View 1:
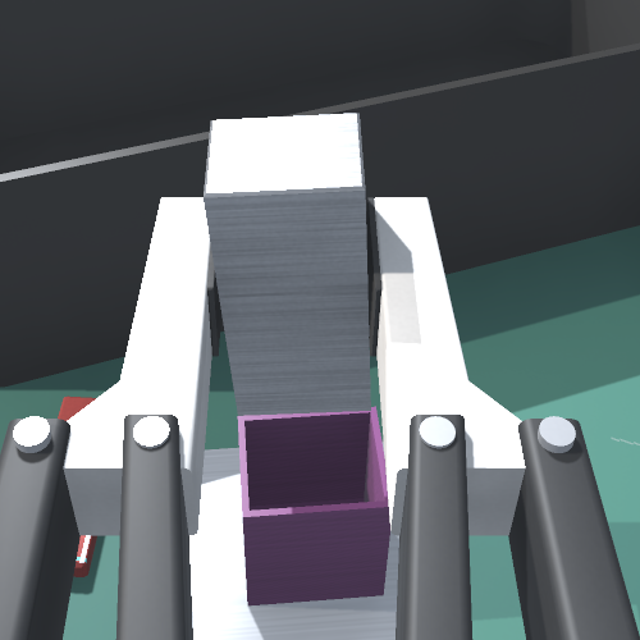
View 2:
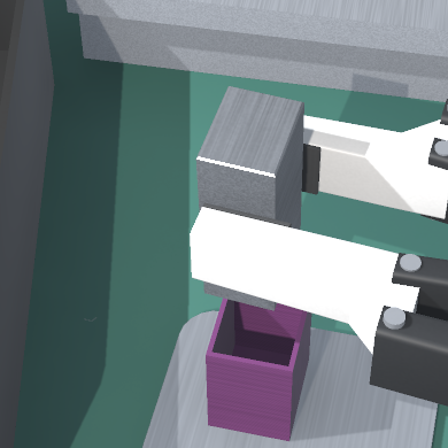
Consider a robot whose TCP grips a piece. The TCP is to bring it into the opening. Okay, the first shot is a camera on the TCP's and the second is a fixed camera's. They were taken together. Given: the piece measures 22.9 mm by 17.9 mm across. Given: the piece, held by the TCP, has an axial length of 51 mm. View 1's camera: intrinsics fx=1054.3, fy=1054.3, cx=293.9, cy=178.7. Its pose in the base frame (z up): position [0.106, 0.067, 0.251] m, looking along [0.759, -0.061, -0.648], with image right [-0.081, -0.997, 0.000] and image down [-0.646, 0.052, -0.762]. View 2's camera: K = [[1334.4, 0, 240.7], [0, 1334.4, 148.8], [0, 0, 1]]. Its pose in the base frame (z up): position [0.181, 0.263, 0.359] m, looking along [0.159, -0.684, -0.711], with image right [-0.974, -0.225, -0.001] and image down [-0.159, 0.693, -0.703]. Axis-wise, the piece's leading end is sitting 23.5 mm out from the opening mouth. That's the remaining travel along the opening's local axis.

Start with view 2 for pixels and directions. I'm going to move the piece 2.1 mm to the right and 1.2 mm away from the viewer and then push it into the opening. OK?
No. Swing the piece's upper end 4 deg away from the viewer, pivoting on its tip. Twist it 5 deg anticlockwise, as seen from its upper end. Then make that move, and slide it straight in.
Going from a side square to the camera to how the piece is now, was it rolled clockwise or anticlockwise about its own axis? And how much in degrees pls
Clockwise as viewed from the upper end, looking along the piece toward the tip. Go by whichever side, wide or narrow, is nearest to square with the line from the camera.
Clockwise, 18 deg
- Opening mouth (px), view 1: [312, 459]
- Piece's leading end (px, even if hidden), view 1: [304, 373]
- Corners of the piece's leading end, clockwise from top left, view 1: [244, 339], [363, 334], [368, 410], [240, 415]
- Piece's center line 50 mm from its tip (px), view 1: [284, 158]
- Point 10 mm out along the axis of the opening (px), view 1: [313, 427]
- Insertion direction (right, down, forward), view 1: [0.00, 0.76, 0.65]
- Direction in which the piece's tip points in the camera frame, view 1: [0.06, 0.76, 0.65]
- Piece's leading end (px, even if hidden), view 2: [253, 266]
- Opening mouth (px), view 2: [260, 320]
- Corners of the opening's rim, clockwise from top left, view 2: [234, 277], [307, 290], [288, 366], [211, 351]
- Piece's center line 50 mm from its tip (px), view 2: [251, 132]
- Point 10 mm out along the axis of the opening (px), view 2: [260, 296]
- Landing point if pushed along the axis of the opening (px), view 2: [252, 324]
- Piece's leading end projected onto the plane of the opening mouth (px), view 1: [303, 452]
